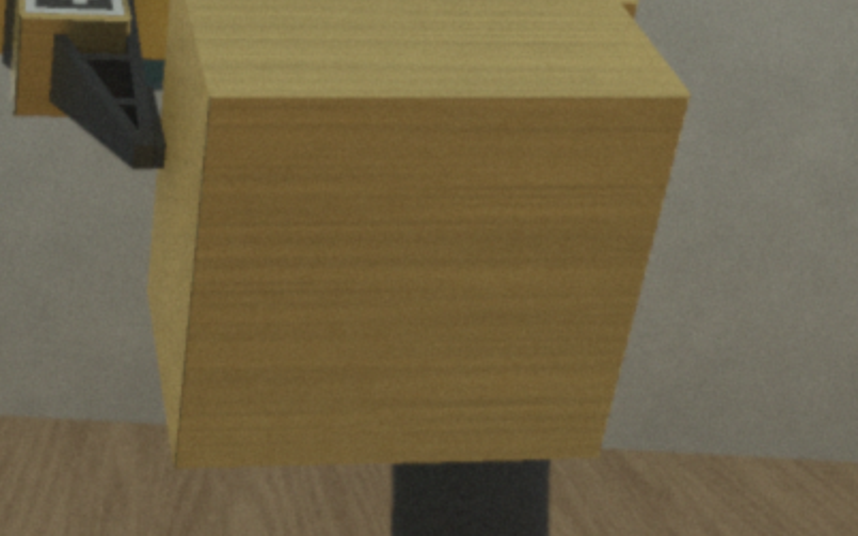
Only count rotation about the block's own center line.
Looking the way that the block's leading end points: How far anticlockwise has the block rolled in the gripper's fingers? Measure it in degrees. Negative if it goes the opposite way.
-2
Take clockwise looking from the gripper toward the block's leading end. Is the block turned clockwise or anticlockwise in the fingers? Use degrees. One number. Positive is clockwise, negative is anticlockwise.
+2
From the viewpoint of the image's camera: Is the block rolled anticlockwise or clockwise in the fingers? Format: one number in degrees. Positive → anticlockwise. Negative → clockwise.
+2
